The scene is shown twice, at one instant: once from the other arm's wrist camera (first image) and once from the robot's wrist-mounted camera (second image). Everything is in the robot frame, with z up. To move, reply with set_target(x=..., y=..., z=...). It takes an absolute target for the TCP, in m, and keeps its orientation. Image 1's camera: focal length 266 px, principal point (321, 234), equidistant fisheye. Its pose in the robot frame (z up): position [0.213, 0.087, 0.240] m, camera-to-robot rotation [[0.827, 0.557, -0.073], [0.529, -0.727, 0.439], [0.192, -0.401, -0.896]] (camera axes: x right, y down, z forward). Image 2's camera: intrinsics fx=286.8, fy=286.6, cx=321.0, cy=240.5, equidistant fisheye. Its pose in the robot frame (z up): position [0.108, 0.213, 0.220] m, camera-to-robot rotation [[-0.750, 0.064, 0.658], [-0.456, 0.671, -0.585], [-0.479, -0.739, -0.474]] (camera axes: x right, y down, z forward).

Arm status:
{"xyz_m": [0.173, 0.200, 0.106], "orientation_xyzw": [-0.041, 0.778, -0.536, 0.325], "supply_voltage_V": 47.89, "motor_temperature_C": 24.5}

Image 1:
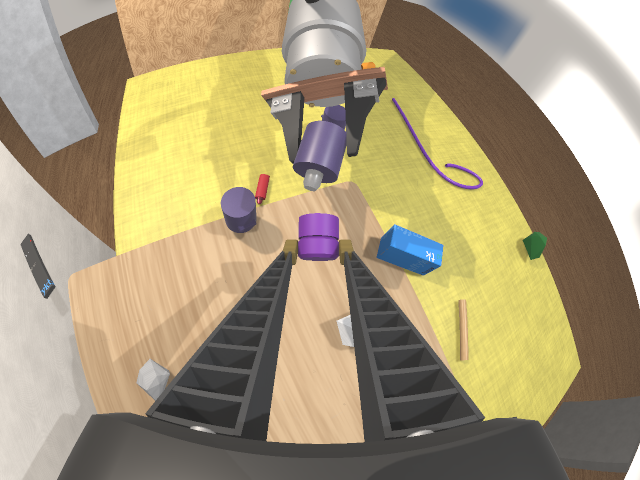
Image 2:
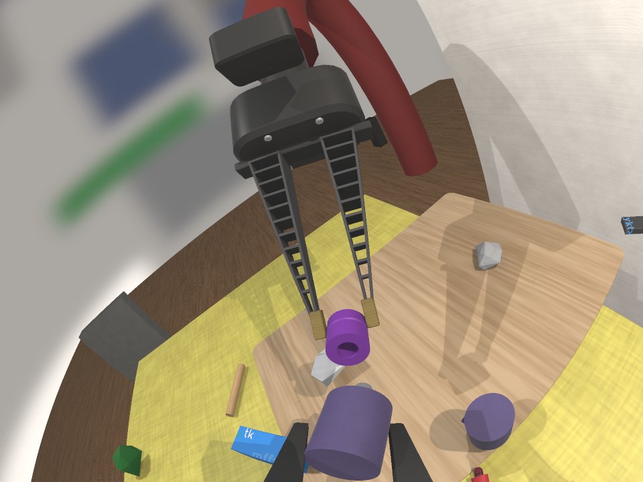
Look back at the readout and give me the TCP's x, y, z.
[0.173, 0.200, 0.106]
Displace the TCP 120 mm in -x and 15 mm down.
set_target(x=0.053, y=0.200, z=0.091)
